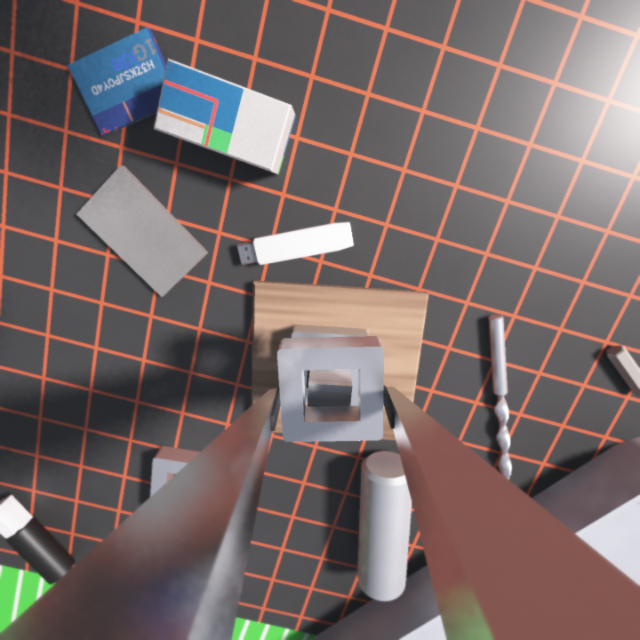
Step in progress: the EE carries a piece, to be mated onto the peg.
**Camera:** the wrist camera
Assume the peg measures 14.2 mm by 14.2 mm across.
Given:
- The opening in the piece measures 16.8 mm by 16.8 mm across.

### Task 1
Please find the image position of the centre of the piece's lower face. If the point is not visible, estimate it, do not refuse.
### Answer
(331, 382)
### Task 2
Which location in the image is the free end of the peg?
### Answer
(328, 404)
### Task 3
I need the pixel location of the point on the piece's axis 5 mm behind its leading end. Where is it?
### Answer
(331, 389)
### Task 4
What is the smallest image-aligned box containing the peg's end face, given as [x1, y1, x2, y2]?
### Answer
[306, 383, 352, 424]
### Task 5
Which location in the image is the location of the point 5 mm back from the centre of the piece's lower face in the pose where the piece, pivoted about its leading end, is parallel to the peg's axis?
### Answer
(331, 389)
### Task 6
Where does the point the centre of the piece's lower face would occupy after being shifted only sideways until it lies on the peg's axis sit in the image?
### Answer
(329, 409)
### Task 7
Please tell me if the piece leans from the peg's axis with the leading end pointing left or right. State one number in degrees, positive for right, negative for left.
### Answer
0
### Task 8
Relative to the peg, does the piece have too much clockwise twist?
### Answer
No.
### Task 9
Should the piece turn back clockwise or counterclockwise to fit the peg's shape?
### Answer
clockwise
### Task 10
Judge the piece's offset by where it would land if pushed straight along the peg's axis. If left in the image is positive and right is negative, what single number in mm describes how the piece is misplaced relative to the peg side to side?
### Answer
-0.9 mm
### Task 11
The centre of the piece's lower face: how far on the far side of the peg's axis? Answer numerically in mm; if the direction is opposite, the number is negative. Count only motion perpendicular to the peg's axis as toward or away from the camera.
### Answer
-9.6
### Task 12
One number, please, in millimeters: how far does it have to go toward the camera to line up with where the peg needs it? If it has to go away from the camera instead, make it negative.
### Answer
-9.6 mm
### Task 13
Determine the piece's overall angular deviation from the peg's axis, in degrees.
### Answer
0
